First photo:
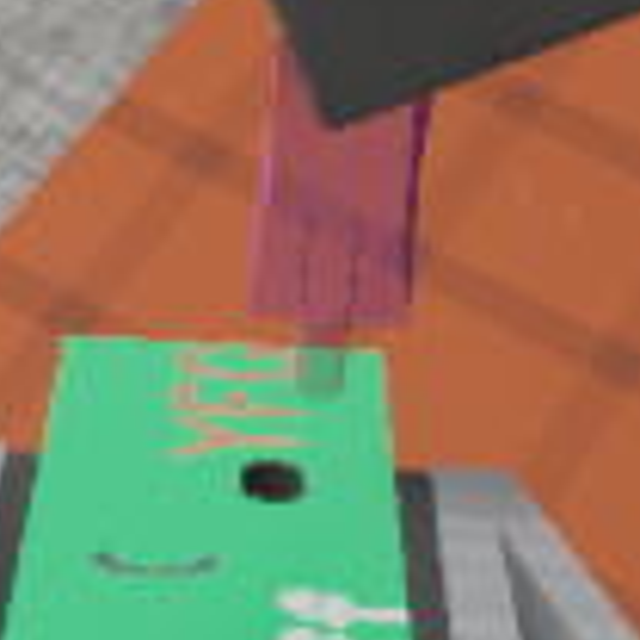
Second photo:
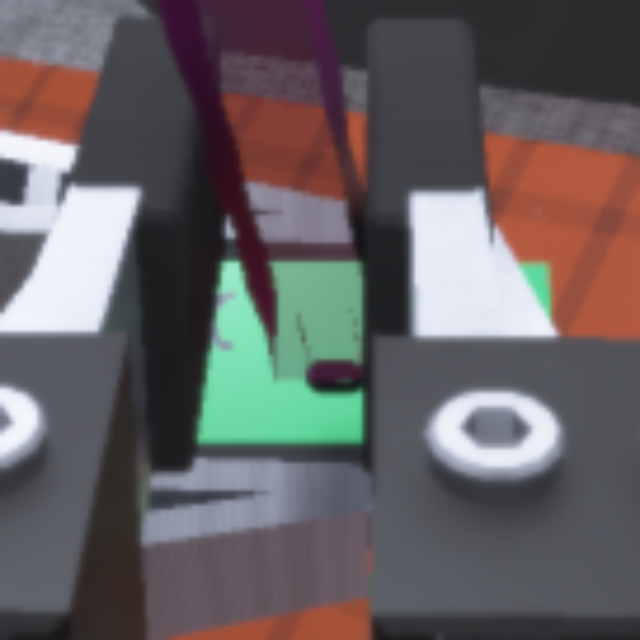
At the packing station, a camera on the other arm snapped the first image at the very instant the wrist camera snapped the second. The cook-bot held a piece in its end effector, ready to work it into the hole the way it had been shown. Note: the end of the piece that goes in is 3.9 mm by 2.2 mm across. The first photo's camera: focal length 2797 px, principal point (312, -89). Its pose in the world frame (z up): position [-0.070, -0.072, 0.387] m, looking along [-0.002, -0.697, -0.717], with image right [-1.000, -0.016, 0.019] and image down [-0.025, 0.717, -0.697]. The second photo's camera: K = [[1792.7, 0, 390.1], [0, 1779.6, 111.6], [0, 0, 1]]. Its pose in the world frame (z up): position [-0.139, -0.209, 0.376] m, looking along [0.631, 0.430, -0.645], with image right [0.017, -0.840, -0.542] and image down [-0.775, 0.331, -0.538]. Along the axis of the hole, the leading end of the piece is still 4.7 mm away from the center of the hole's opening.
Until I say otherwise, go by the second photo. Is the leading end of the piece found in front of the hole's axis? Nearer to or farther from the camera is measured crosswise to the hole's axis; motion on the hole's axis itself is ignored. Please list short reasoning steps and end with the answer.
The second photo: tip at (337, 366), hole at (336, 377)
The first photo: tip at (317, 380), hole at (272, 481)
Let g be the gap along the axis, d the offset away from the second photo's camera, and s the offset to the right in the second photo
s ≈ 0.1 mm
In the second photo it looks 0.7 mm out along the axis: 0.48 g + 0.88 d = 0.7
In the first photo it looks 4.4 mm out along the axis: 0.92 g - 0.02 d + 0.4 s = 4.4
Solving: g = 4.7 mm, d = -1.8 mm
=> Yes
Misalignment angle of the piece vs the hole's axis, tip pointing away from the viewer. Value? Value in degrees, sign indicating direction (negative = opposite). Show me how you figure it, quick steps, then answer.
If it were straight, the piece would be seen about 29° from end-on
It's seen about 28° from end-on
Its tail end leans 29 - 28 = 1° toward the viewer, so its tip points away from the viewer
=> 1
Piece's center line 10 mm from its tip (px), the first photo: (340, 169)
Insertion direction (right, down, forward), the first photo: [-0.06, 0.98, 0.21]
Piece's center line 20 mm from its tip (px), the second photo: (301, 224)
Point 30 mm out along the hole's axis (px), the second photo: (332, 142)
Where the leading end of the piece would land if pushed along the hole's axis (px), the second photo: (337, 397)
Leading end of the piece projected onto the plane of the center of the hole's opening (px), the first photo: (311, 481)
